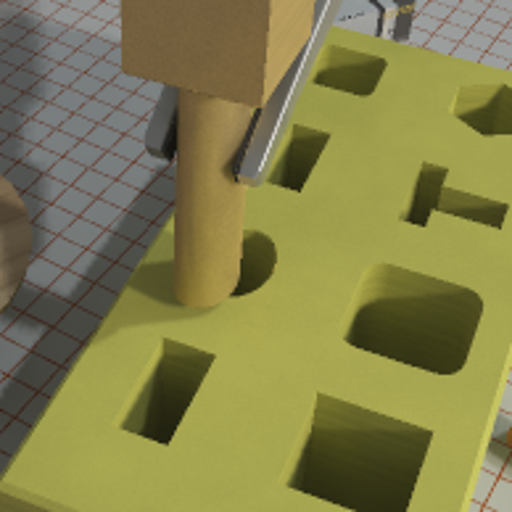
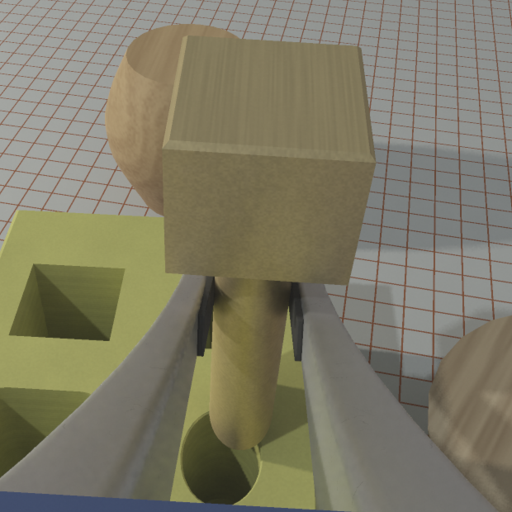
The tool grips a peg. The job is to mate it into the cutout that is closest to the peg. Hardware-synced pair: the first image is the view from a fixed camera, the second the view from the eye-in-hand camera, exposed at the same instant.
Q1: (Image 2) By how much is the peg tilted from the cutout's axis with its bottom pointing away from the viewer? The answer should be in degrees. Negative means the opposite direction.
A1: +2
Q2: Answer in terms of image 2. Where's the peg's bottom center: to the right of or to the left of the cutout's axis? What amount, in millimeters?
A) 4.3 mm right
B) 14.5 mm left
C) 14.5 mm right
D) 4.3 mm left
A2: A
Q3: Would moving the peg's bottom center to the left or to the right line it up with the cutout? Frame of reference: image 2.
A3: left
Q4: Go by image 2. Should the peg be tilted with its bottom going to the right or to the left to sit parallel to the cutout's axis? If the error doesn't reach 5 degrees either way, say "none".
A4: none
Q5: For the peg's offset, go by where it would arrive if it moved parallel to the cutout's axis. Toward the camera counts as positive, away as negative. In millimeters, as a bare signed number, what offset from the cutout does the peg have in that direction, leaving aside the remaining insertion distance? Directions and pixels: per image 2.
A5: -11.9
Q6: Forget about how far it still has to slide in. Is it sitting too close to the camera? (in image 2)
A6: No
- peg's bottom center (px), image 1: (206, 281)
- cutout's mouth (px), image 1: (237, 261)
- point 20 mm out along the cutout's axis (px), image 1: (242, 205)
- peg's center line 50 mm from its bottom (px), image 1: (214, 123)
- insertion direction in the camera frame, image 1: [-0.03, 0.74, 0.68]
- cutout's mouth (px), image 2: (221, 455)
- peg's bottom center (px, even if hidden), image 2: (240, 411)
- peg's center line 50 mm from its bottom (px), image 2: (252, 282)
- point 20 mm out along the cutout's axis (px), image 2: (222, 407)
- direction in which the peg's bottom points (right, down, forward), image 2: [-0.03, 0.72, 0.70]
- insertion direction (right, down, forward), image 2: [-0.01, 0.75, 0.67]
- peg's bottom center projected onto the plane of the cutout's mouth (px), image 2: (240, 414)
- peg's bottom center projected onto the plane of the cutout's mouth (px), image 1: (206, 285)
